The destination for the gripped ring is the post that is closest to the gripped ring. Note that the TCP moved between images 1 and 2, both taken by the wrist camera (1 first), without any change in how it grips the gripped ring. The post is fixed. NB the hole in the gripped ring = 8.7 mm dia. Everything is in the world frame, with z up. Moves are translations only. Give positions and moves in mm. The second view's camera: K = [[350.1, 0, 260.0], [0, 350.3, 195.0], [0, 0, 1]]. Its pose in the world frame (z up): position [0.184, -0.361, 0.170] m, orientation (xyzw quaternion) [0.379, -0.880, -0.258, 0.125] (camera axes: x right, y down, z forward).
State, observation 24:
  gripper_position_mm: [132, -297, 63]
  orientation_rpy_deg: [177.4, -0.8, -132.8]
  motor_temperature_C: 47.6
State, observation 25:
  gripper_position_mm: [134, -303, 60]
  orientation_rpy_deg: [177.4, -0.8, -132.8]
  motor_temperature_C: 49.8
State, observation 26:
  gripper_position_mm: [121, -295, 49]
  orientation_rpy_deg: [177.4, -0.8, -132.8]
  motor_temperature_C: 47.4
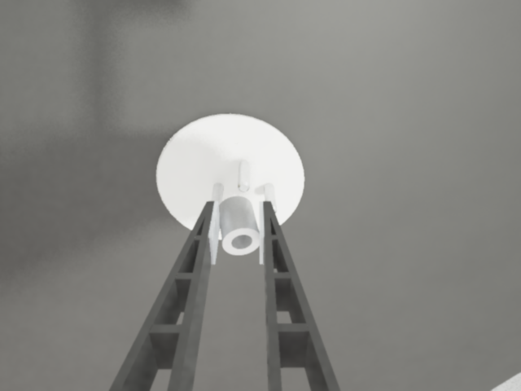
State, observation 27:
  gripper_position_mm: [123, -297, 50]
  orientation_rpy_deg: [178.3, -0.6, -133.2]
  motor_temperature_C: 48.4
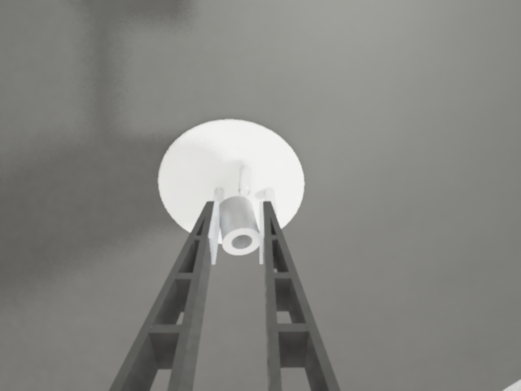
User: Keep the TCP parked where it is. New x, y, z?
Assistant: [123, -297, 50]
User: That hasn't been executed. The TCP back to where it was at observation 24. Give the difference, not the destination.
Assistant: [9, 0, 13]
